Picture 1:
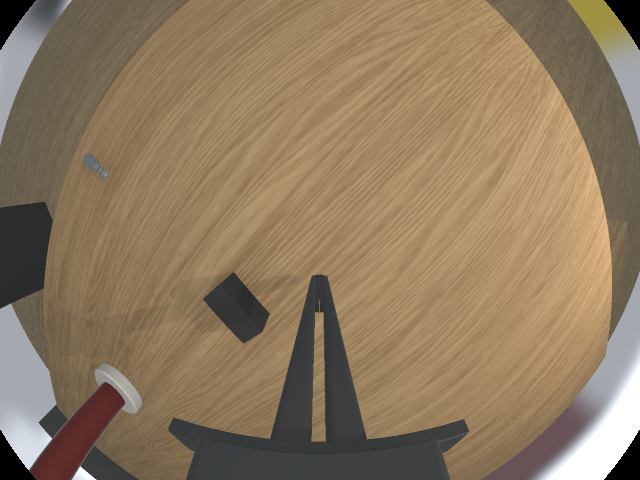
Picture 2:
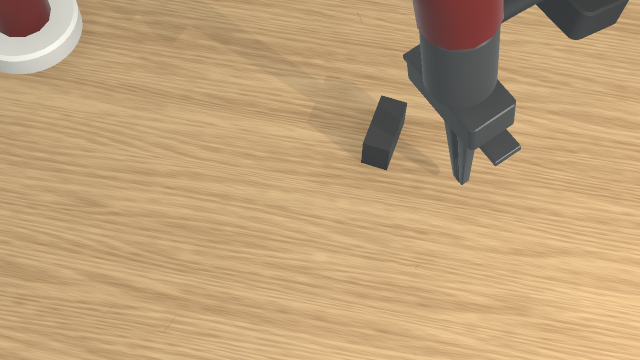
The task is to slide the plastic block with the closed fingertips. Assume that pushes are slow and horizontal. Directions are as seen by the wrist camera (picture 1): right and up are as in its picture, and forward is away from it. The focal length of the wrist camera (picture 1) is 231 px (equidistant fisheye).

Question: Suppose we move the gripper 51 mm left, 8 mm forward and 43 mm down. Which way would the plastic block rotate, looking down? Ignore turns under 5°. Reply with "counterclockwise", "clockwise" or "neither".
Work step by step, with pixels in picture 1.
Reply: The push goes from (319, 278) to (255, 328).
In picture 1, it goes mostly left.
The center of mass is at (237, 307).
The push's line passes below the center of mass.
Pushing left, below the center of mass, turns it clockwise.
Answer: clockwise

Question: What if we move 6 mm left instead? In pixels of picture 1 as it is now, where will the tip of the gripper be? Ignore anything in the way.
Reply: (310, 278)

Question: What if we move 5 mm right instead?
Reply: (327, 278)

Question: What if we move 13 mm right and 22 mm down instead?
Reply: (337, 308)
